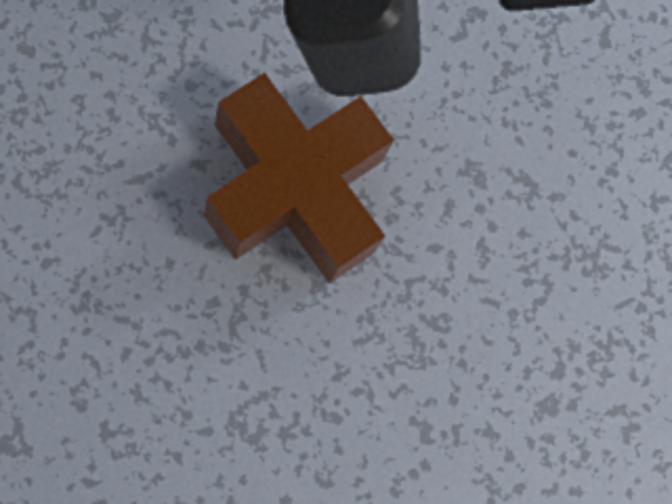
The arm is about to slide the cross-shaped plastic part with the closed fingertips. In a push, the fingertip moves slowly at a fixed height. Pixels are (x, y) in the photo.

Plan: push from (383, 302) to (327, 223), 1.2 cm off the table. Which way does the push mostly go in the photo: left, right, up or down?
up

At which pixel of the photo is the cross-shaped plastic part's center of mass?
(297, 178)

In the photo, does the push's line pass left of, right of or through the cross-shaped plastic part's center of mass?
Through it

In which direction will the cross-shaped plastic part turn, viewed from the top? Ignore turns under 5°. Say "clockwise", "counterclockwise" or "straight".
straight
